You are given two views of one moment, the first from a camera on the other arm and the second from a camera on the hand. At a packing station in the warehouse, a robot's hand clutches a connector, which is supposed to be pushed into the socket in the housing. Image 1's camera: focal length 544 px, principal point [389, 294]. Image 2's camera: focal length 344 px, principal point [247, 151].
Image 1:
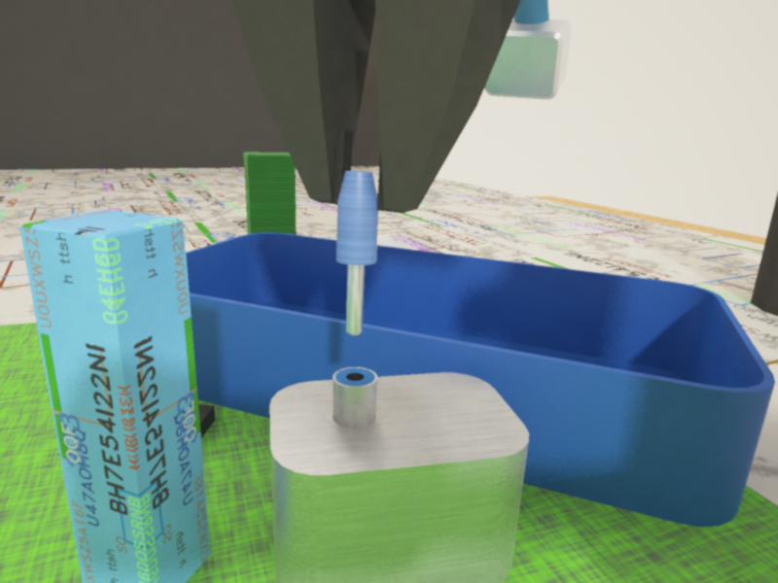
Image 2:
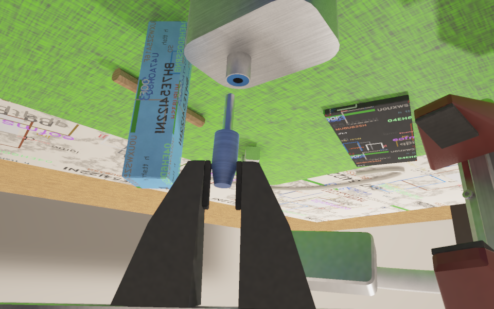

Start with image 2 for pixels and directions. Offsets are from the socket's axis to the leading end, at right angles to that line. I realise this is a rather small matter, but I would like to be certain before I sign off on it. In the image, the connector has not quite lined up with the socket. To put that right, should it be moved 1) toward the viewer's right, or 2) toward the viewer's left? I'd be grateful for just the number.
1
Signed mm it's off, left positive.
2.7 mm
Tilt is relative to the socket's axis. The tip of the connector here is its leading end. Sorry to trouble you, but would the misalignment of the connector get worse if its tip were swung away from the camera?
Yes
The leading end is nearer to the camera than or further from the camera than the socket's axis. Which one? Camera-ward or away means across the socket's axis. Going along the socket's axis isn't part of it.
Nearer
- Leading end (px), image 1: [354, 333]
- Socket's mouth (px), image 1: [355, 376]
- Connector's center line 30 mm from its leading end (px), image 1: [358, 209]
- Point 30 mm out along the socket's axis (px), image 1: [357, 256]
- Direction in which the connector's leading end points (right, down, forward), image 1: [-0.05, 0.97, 0.26]
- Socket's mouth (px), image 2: [237, 80]
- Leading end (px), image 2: [230, 95]
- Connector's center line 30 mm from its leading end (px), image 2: [224, 163]
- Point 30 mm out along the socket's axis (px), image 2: [234, 146]
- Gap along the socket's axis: 9.5 mm
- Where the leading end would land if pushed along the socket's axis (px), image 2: [231, 75]
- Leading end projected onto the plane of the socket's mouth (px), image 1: [353, 368]
